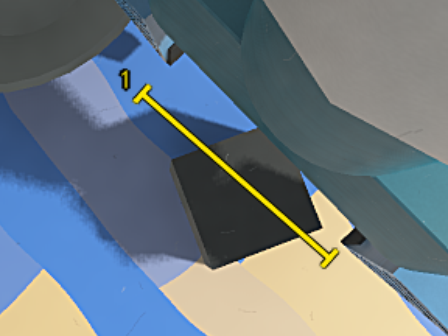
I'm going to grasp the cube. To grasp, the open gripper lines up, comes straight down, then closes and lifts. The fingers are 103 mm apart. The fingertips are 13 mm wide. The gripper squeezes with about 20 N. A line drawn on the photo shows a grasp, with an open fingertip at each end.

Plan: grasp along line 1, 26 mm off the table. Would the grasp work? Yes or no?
Yes
